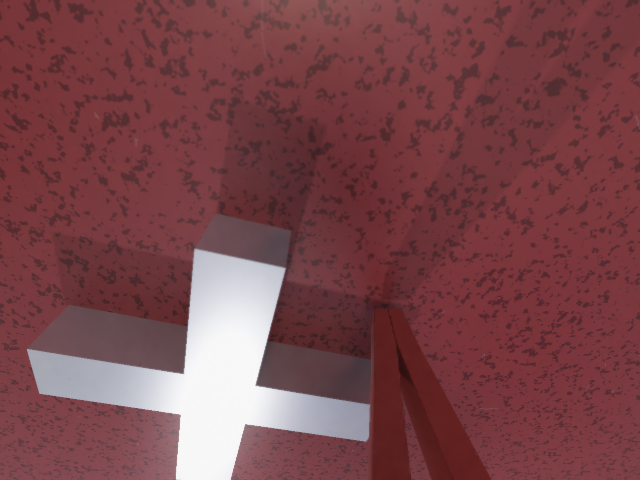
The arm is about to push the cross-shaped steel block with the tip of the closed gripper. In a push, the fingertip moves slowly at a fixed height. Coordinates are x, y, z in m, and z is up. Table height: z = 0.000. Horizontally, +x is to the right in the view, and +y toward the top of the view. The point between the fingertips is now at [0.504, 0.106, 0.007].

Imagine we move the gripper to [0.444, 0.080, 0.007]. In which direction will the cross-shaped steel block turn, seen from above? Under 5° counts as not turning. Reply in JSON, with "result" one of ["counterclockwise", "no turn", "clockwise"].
{"result": "no turn"}

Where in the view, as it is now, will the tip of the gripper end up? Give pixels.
[239, 364]

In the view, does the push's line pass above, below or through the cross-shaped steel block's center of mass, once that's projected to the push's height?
Through it
